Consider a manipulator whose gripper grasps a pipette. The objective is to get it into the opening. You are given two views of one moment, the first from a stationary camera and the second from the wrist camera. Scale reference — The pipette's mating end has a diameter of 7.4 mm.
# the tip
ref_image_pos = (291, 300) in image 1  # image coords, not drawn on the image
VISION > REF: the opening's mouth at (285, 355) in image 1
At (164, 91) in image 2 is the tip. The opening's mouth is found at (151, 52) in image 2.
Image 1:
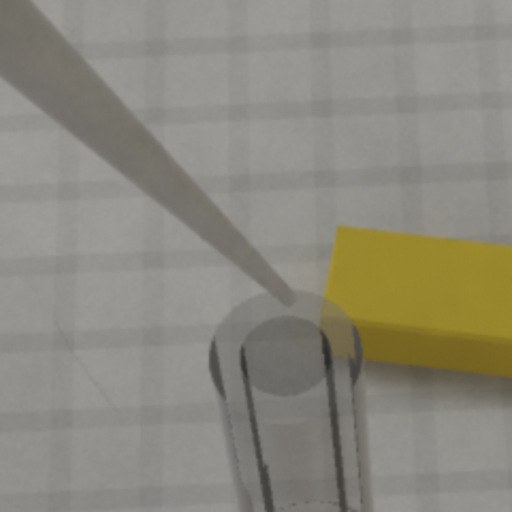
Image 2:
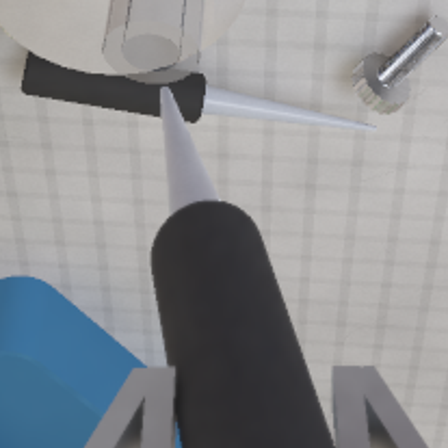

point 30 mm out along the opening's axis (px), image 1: (262, 180)
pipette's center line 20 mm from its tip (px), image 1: (155, 172)
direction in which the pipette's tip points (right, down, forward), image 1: [0.56, 0.54, 0.63]
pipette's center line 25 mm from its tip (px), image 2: (184, 167)
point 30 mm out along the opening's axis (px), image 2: (126, 246)
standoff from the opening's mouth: 6 mm
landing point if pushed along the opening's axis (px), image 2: (168, 57)
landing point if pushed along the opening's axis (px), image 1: (295, 331)
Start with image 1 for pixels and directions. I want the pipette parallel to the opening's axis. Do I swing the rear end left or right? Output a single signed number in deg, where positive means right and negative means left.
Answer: 30.9
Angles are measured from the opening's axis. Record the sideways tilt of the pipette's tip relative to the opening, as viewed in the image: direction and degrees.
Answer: Right, 30.9°
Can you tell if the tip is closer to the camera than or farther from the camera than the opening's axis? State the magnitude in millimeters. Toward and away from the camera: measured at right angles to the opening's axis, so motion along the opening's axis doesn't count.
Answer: 2 mm farther
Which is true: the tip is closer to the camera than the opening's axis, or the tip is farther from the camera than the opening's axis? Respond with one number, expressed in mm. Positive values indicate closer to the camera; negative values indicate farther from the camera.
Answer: -2
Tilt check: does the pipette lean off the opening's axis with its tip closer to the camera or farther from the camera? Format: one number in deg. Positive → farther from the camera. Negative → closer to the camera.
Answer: -16.3
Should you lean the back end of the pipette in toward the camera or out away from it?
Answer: toward
